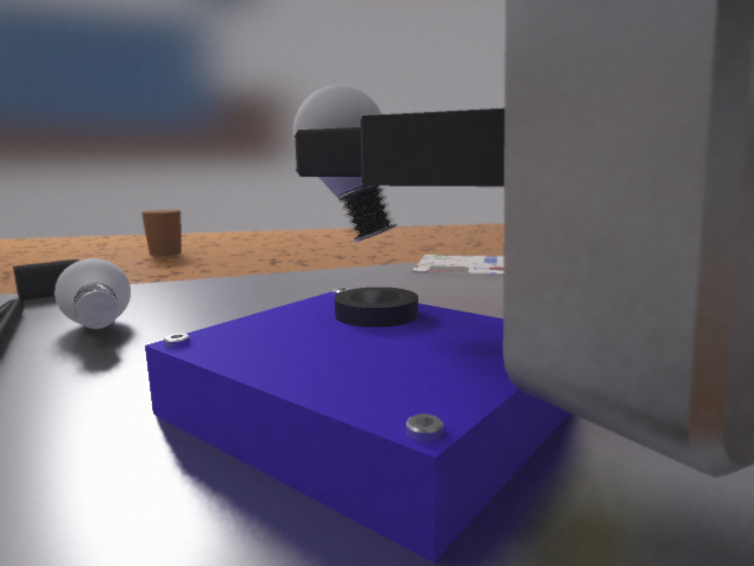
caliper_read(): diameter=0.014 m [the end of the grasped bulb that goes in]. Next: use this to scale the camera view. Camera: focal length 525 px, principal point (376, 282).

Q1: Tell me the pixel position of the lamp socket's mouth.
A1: (376, 296)
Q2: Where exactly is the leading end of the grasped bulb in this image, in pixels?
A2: (376, 234)
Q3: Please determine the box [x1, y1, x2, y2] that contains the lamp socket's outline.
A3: [350, 290, 402, 303]
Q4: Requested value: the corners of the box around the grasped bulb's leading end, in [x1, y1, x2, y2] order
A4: [354, 226, 397, 242]
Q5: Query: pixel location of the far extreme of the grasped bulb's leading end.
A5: (376, 234)
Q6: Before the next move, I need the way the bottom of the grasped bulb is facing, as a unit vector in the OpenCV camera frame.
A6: [0.34, 0.94, 0.10]
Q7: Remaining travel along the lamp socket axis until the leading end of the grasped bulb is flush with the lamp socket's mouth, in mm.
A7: 17.1 mm
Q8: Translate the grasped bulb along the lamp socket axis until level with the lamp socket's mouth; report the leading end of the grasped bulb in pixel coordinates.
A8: (376, 292)
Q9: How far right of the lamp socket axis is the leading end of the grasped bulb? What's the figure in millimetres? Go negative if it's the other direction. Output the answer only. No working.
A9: +0.2
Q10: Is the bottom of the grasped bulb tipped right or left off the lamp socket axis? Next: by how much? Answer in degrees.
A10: Right, 19 degrees
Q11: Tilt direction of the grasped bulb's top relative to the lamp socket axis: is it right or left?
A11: Left
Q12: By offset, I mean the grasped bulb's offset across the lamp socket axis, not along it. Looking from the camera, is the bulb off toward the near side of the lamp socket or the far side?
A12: Far side
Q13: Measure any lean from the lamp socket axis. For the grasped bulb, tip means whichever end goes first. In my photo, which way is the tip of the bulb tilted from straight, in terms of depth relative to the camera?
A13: Toward the camera
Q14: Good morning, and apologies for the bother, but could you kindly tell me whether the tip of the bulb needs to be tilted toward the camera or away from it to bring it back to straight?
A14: Away
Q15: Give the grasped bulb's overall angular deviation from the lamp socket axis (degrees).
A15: 20 degrees
